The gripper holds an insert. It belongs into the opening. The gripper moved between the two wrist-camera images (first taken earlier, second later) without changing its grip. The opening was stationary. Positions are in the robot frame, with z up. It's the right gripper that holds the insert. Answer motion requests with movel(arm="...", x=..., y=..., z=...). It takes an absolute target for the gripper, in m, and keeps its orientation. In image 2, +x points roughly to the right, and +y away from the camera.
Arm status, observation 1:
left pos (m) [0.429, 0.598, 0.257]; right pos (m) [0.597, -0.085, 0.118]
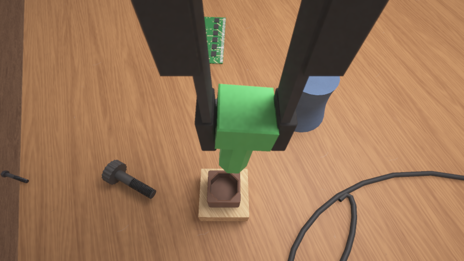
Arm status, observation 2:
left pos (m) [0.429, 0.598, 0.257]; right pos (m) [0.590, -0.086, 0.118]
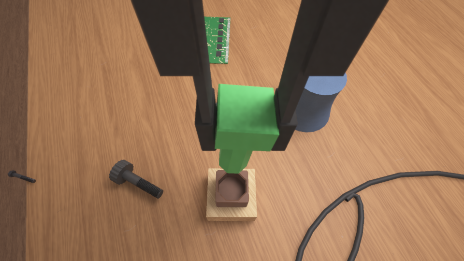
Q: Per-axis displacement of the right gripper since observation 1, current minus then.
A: [-0.007, -0.001, 0.000]
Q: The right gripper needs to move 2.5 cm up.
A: movel(arm="right", x=0.590, y=-0.086, z=0.143)
